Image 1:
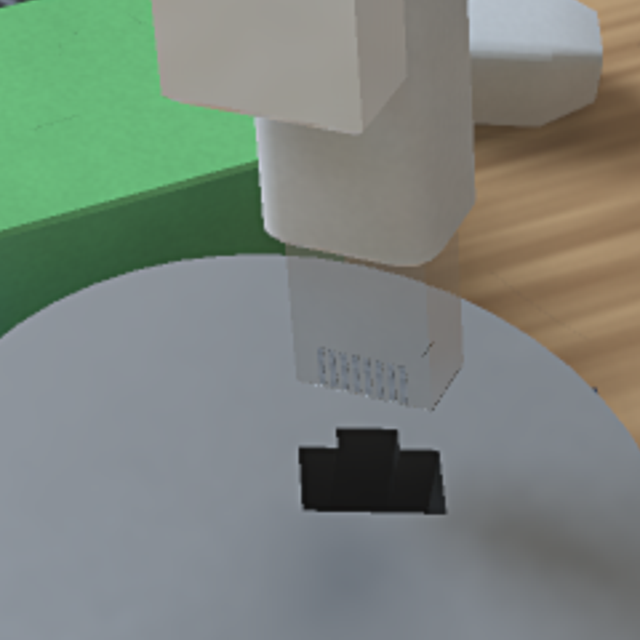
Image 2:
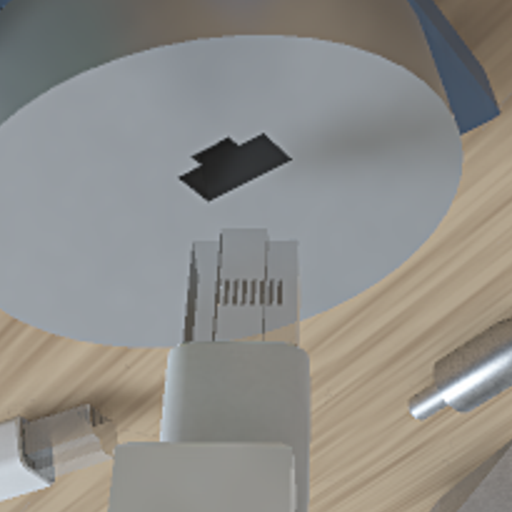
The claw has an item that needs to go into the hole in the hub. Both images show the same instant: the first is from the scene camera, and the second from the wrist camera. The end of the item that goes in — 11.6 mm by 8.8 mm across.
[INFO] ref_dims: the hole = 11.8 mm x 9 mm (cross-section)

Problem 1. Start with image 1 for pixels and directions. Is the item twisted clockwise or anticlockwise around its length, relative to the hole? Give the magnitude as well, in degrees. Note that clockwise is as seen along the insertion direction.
28° clockwise
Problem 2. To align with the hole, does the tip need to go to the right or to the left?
Right
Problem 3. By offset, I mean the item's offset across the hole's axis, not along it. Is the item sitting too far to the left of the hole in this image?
Yes
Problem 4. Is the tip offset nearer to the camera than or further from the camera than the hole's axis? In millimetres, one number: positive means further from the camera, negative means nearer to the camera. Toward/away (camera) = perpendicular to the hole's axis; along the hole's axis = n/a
0.4
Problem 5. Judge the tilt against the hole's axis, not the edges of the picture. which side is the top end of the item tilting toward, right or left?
left
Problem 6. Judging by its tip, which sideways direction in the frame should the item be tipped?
Left
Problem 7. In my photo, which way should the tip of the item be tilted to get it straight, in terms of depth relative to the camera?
Away from the camera
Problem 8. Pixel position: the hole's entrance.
(371, 480)
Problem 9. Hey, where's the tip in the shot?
(380, 374)
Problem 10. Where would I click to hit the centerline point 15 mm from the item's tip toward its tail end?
(370, 217)
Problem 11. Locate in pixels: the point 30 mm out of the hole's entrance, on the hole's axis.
(412, 223)
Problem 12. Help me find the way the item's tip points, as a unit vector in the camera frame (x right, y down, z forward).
[0.11, 0.85, 0.51]
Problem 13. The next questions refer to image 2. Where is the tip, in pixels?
(247, 258)
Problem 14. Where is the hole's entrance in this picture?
(235, 168)
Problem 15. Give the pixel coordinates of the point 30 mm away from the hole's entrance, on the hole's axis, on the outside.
(284, 397)
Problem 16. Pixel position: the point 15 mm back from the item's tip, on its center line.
(240, 371)
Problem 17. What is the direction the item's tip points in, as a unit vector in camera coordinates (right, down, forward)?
[0.04, -0.70, 0.72]
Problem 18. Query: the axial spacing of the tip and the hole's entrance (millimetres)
12.5
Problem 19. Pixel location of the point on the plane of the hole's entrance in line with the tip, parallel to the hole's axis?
(228, 168)
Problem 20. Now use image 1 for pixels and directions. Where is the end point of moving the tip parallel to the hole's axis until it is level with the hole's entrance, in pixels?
(364, 475)
